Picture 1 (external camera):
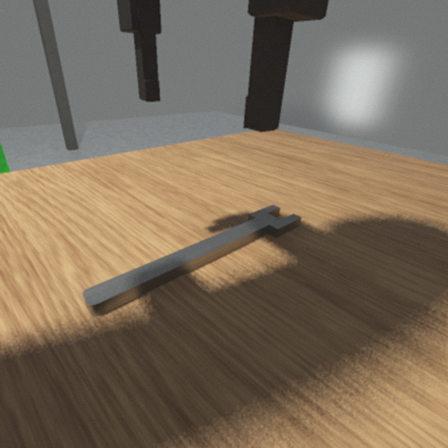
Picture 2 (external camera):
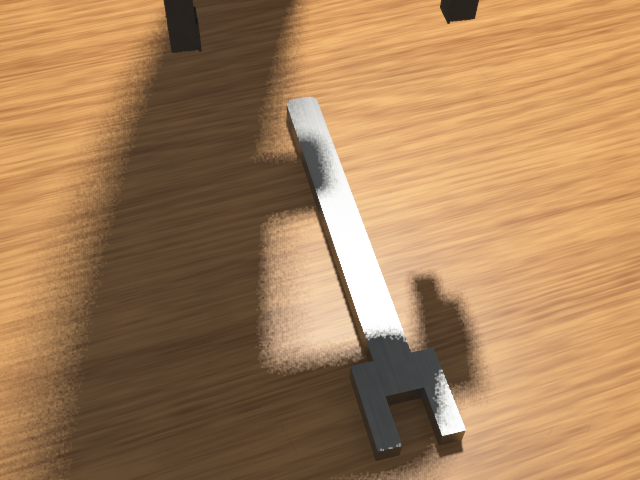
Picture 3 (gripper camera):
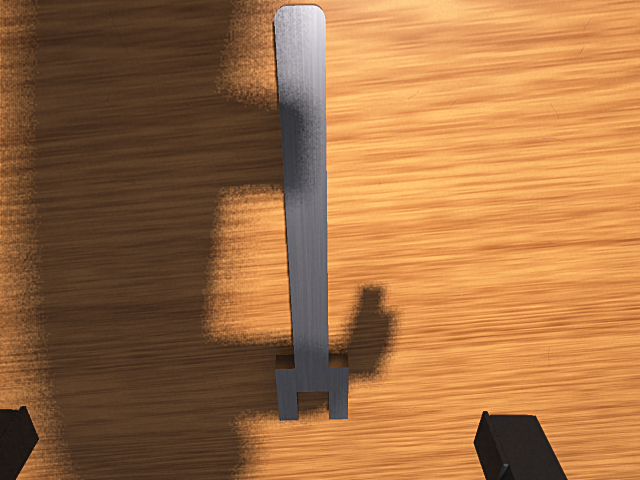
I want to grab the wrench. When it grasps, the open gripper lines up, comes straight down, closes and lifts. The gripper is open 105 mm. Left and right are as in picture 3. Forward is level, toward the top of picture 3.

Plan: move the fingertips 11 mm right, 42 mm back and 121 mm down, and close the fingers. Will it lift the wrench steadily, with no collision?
Yes
